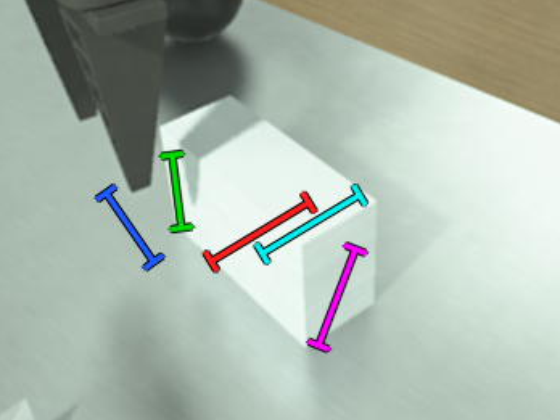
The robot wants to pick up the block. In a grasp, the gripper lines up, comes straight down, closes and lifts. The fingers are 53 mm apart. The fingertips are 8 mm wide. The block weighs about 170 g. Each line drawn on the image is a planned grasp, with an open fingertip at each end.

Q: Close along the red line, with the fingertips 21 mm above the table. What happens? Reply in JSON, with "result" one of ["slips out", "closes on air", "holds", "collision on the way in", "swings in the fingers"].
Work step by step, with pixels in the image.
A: Open fingertips: (211, 261) and (308, 202)
Way in: clear.
The fingers overlap it by 35 mm from their tips.
Width at the pads: 36 mm
Once gripped, the pads press on it head-on.
Weight: about 170 g
Center of mass: (266, 214), 1 mm horizontally from the middle of where it's gripped
The pads can hold that.
Answer: {"result": "holds"}
